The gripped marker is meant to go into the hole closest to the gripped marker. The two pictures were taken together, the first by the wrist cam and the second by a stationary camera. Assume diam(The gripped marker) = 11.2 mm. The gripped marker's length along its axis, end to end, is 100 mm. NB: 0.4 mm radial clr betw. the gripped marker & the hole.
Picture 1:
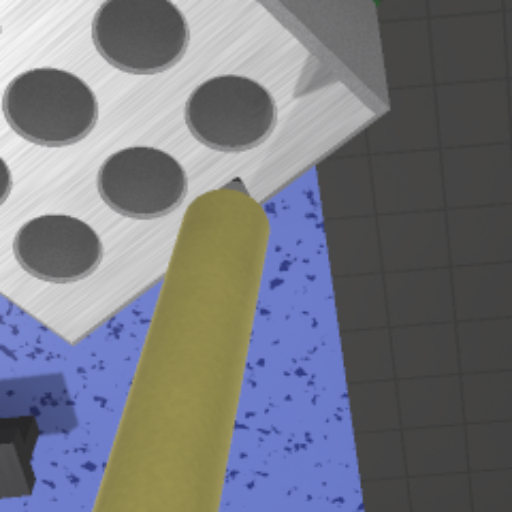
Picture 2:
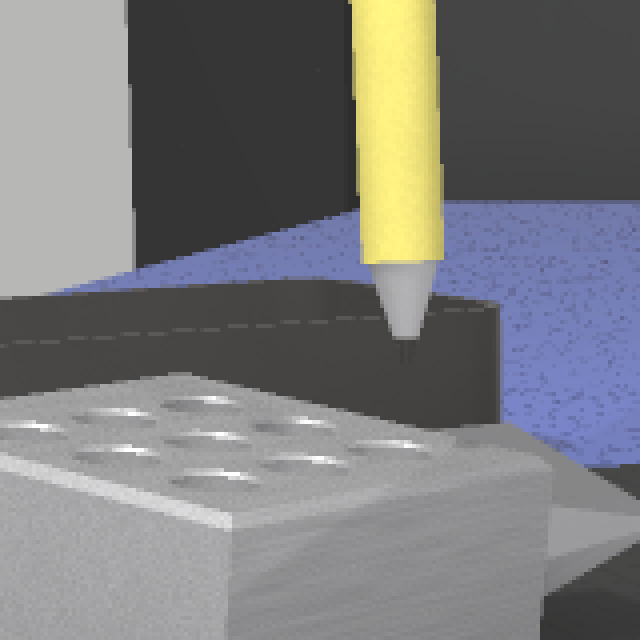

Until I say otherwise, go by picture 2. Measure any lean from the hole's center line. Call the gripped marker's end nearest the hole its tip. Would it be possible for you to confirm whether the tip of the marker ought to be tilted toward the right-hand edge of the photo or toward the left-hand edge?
It ought to be tilted toward the left-hand edge.
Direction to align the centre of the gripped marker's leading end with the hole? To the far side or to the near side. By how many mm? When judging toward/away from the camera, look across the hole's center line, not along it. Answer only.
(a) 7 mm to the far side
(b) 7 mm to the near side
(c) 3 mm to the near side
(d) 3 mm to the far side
d
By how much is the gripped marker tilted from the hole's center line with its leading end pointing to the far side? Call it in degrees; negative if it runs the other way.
-8.0
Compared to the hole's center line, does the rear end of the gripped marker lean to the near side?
No
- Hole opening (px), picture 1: (231, 114)
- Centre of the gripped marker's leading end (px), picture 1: (237, 180)
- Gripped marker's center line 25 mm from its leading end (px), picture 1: (215, 272)
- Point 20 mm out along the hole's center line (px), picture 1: (228, 196)
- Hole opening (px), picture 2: (390, 450)
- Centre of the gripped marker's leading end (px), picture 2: (407, 363)
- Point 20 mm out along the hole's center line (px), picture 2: (400, 304)
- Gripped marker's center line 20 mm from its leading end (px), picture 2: (401, 212)
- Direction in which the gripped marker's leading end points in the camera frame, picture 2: [0.04, 0.97, 0.22]
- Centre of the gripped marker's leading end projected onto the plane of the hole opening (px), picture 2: (400, 454)
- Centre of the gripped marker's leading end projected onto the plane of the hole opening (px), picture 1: (238, 130)
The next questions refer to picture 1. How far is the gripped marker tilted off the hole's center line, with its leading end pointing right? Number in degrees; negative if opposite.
+5.6
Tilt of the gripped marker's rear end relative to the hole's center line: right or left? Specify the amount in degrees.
5.6 degrees left
